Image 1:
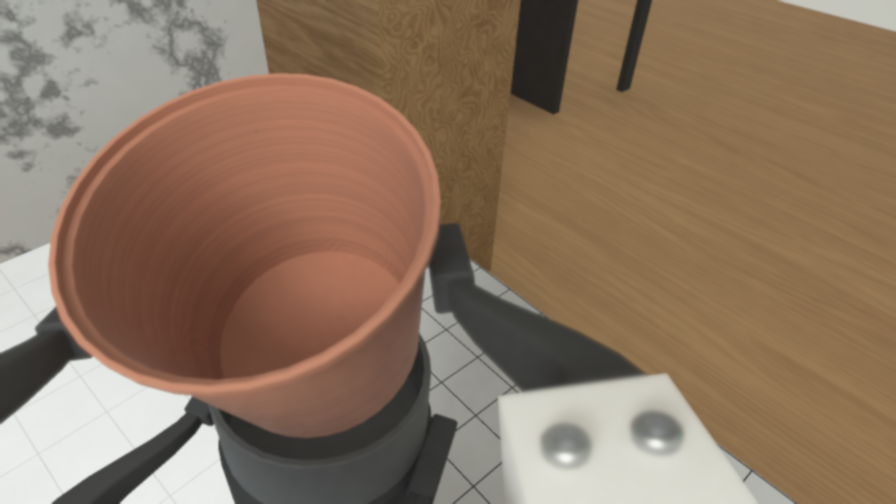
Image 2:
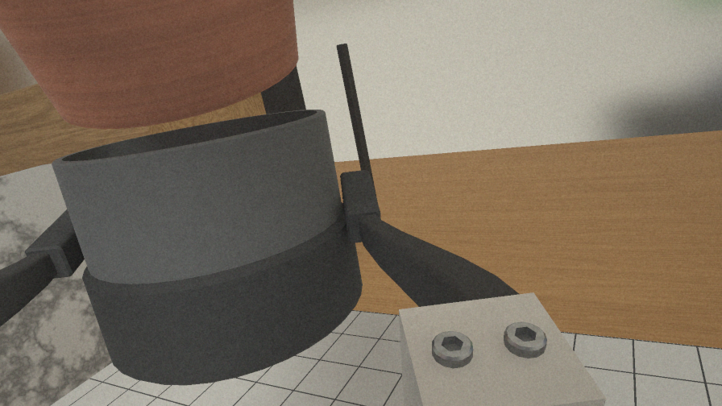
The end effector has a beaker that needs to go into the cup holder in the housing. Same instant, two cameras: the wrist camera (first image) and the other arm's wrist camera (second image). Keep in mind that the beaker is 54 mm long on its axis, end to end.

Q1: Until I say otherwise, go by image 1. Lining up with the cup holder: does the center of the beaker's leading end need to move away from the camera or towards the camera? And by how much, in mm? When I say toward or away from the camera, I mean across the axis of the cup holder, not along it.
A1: away, 0.1 mm
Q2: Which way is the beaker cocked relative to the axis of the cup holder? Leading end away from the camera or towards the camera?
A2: away
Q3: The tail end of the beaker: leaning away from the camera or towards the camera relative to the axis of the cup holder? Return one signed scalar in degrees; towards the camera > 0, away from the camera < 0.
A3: 17
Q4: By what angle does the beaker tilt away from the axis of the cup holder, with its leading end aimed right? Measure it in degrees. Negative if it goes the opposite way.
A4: 10
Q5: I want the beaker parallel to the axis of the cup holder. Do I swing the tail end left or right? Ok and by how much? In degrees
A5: right, 10 deg
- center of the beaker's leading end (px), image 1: (319, 335)
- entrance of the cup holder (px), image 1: (322, 366)
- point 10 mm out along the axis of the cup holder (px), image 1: (319, 340)
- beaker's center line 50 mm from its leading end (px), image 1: (255, 218)
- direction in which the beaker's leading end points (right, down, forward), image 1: [0.03, 0.52, 0.85]
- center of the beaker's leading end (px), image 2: (184, 75)
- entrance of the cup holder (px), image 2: (198, 132)
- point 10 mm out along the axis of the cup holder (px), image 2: (186, 85)
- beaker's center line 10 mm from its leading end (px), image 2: (167, 27)
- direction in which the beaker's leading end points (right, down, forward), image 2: [0.12, 0.81, 0.57]
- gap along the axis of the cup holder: 12.0 mm
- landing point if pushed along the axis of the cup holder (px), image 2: (198, 132)
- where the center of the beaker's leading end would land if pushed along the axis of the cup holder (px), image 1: (322, 366)
